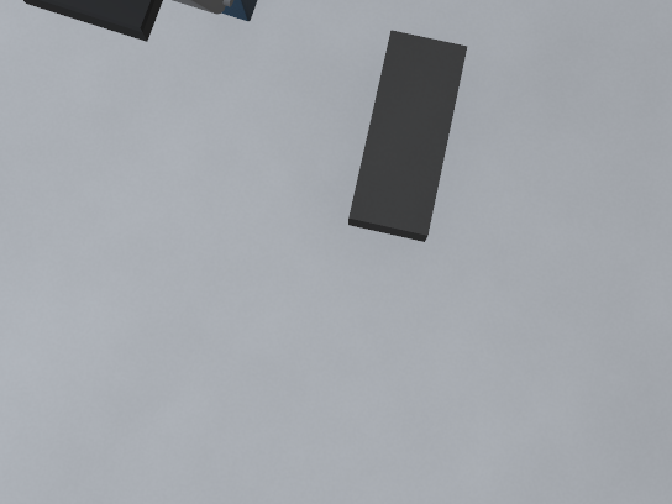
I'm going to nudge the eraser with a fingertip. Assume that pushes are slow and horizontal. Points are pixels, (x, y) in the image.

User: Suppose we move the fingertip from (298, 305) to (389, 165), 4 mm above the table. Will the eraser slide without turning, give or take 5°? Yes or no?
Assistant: Yes
